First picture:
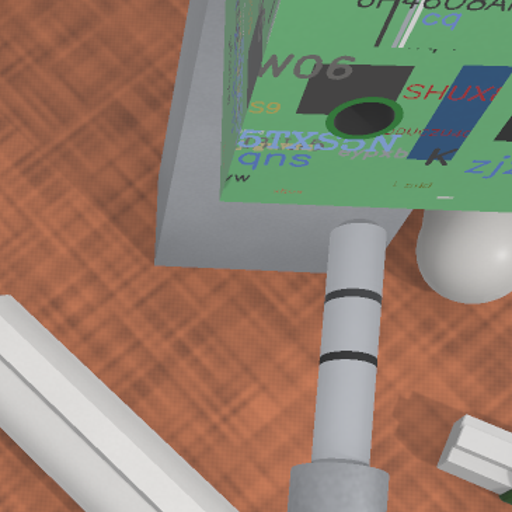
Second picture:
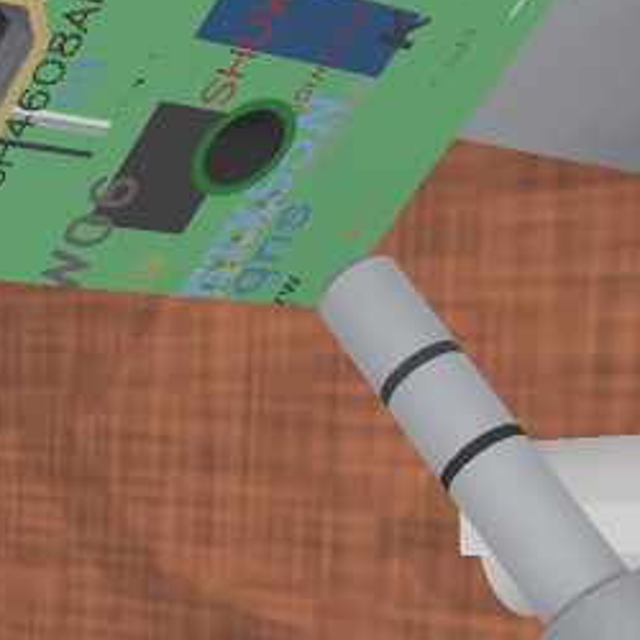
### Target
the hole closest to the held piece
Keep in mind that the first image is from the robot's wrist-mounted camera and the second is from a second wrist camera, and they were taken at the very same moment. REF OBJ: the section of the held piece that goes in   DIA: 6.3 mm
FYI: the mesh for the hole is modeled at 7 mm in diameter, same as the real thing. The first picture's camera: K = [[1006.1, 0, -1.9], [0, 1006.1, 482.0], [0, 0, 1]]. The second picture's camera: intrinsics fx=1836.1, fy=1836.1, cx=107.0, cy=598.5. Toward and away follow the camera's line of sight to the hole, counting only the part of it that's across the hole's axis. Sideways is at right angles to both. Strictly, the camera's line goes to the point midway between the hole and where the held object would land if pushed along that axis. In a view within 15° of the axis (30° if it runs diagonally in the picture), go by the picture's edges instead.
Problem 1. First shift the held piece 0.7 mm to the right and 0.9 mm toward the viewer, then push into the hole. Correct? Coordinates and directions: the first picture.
No. Tilt the held piece's tail end 4° to the right and 2° toward the viewer, pivoting on its tip. Then make that move, and push it straight in.
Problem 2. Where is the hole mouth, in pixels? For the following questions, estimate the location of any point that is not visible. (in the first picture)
(364, 118)
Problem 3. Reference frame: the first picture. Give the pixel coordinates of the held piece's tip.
(358, 226)
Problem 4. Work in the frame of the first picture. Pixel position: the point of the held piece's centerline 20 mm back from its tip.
(346, 388)
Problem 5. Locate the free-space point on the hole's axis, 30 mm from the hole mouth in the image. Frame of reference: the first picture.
(365, 352)
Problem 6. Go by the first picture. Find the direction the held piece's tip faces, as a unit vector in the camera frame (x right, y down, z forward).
[0.13, -0.98, 0.16]
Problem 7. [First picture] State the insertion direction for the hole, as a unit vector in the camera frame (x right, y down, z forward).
[0.08, -0.97, 0.22]
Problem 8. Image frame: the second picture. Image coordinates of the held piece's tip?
(349, 278)
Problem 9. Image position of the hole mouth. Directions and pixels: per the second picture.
(244, 148)
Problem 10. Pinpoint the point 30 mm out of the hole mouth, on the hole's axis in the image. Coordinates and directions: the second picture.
(473, 438)
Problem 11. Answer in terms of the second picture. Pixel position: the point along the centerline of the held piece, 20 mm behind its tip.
(510, 495)
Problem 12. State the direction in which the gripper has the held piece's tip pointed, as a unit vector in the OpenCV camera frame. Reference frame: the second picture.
[-0.48, -0.79, 0.39]
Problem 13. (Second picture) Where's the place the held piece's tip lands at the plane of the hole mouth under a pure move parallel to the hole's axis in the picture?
(251, 153)
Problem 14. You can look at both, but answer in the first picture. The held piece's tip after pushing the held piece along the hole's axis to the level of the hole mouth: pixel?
(358, 123)
